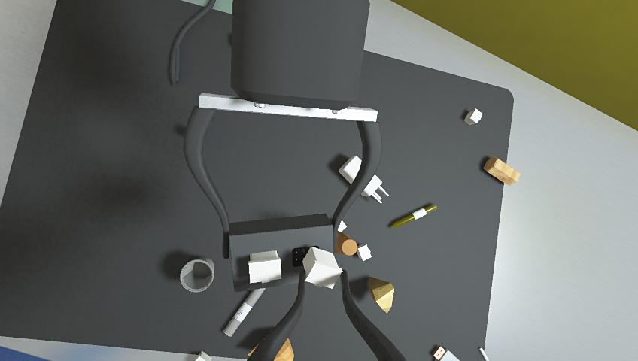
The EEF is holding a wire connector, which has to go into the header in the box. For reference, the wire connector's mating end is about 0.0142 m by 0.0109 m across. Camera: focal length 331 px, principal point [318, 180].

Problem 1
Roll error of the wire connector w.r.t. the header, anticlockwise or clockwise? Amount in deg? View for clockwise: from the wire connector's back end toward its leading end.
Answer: 27 degrees clockwise

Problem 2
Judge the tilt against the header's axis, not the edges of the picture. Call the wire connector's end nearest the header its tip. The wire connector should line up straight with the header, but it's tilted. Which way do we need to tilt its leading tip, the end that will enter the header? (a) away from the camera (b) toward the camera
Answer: a

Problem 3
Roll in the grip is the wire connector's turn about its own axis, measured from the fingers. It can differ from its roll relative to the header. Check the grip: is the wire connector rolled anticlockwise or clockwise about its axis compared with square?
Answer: clockwise
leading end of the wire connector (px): [317, 257]
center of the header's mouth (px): [305, 256]
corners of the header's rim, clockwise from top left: [291, 248], [319, 245], [319, 263], [292, 267]
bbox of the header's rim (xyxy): [291, 245, 319, 267]
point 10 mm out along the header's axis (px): [309, 266]
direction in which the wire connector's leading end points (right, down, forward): [-0.21, -0.39, 0.90]
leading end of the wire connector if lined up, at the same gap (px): [306, 259]
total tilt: 5 degrees
